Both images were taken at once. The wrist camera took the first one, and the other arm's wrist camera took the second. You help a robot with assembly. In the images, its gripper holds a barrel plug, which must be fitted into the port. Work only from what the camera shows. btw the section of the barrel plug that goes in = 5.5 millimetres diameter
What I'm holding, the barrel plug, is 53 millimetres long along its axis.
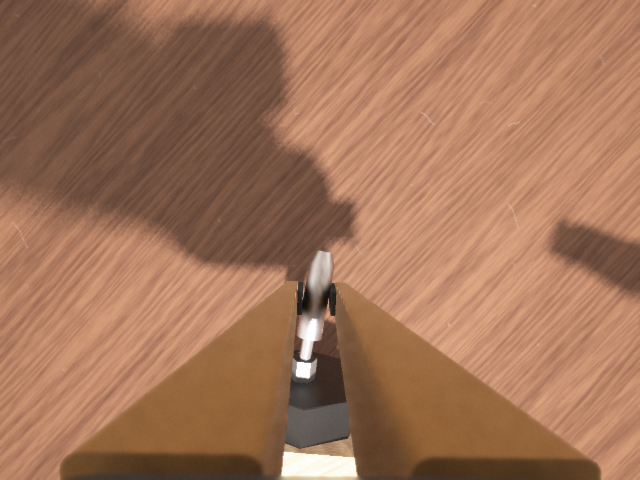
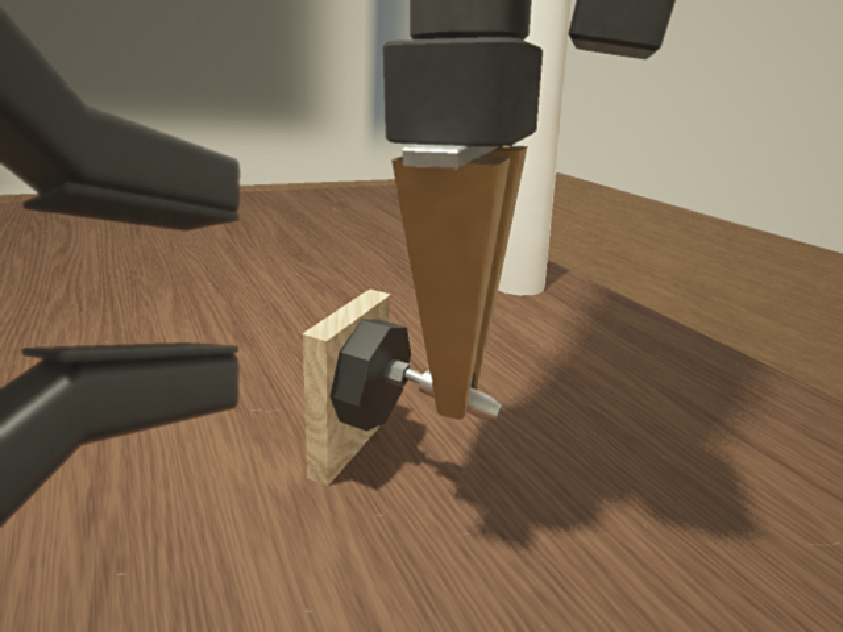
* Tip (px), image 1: (304, 358)
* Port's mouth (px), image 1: (304, 357)
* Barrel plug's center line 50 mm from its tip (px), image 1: (323, 257)
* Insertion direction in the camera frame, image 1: [-0.11, 0.99, 0.07]
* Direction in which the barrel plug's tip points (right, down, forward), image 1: [-0.18, 0.98, -0.01]
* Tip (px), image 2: (406, 373)
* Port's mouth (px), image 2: (406, 375)
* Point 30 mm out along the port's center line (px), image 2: (458, 391)
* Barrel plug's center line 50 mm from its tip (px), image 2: (493, 410)
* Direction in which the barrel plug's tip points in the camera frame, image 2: [-0.87, -0.33, 0.37]
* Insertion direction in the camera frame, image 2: [-0.91, -0.23, 0.34]
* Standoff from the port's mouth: 0.4 mm
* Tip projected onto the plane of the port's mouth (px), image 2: (406, 372)
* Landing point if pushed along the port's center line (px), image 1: (304, 359)
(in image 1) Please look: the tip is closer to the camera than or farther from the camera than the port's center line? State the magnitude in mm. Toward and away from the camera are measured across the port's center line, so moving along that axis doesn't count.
Closer, 2.0 mm
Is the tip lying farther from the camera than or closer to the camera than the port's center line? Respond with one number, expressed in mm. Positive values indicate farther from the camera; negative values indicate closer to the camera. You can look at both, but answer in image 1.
-2.0
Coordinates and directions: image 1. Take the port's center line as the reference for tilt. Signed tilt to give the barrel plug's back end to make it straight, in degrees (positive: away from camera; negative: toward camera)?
-5°
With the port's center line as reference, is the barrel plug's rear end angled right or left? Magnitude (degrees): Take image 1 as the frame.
Right, 4 deg
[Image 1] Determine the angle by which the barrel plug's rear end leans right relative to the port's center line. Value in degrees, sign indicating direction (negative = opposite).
4
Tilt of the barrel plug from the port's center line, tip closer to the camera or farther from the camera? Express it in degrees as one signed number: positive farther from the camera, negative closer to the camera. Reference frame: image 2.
1
